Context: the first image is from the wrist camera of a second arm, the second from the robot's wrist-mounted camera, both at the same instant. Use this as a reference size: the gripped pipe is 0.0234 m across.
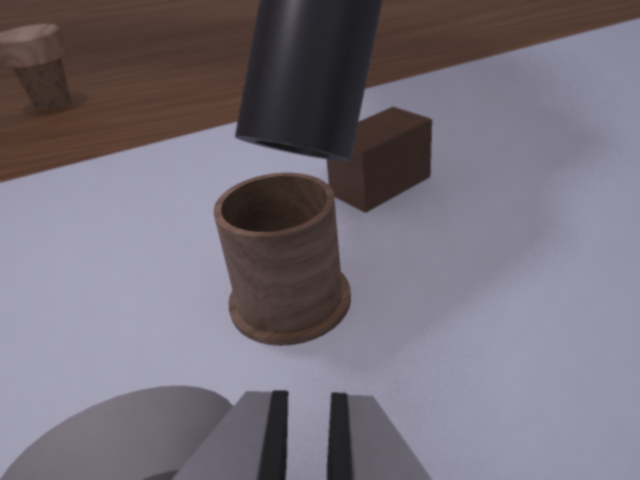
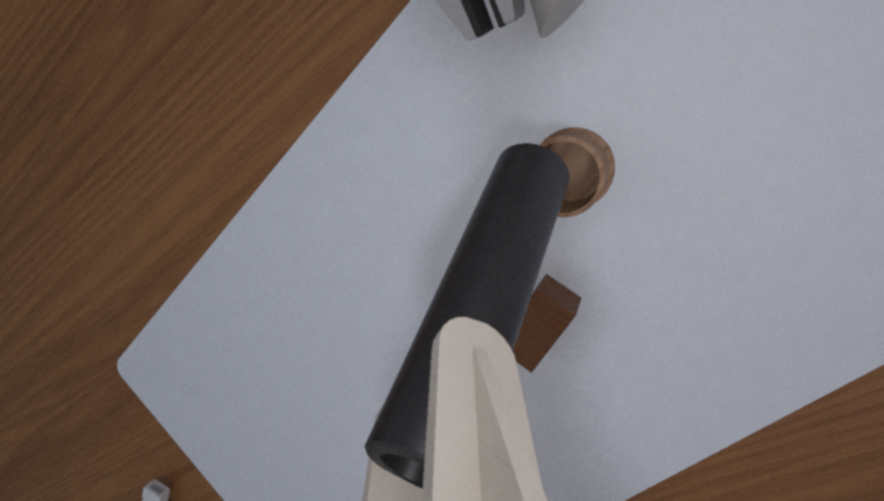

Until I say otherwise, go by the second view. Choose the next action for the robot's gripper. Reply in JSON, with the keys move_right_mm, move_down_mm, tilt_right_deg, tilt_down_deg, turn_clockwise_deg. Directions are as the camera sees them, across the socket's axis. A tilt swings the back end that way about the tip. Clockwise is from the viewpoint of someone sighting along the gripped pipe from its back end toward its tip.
{"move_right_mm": 7.7, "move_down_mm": 2.8, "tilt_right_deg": 5, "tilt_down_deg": -34, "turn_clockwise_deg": 0}
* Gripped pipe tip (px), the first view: (293, 149)
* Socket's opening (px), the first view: (273, 201)
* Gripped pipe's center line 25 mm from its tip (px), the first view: (317, 22)
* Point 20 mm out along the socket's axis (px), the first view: (259, 117)
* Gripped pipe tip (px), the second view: (532, 173)
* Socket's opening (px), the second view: (562, 177)
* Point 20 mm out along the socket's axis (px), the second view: (554, 185)
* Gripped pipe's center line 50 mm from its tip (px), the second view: (482, 298)
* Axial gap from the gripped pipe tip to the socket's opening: 14.8 mm
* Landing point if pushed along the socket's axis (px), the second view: (540, 168)
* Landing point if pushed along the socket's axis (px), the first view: (301, 211)

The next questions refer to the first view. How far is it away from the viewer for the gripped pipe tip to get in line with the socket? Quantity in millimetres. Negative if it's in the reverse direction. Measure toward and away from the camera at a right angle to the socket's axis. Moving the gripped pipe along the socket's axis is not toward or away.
6.0

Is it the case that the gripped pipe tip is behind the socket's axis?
No
